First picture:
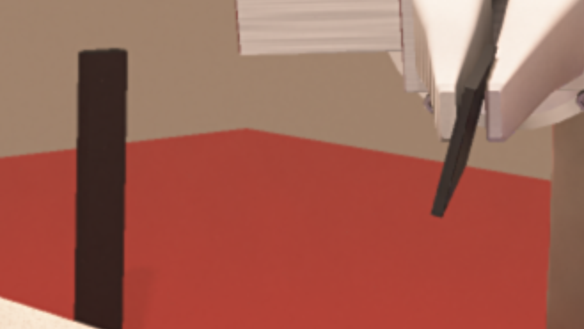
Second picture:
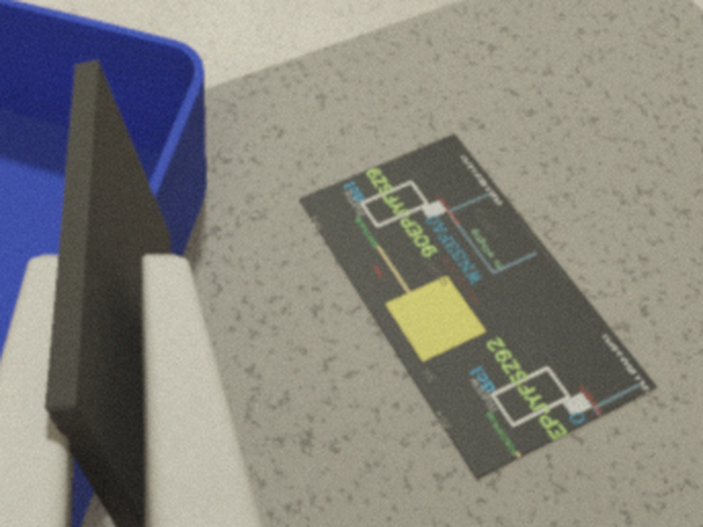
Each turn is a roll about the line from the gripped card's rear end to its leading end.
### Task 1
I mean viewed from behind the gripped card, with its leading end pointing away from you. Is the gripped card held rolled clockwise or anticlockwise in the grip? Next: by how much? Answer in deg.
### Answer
Anticlockwise, 17°

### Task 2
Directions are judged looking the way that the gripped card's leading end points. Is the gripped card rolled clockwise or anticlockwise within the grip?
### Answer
Anticlockwise

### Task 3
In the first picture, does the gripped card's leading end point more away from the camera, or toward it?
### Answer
Toward

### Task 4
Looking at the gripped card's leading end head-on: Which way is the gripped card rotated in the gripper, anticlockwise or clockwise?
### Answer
Clockwise

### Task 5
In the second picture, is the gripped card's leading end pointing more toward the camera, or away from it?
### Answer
Away
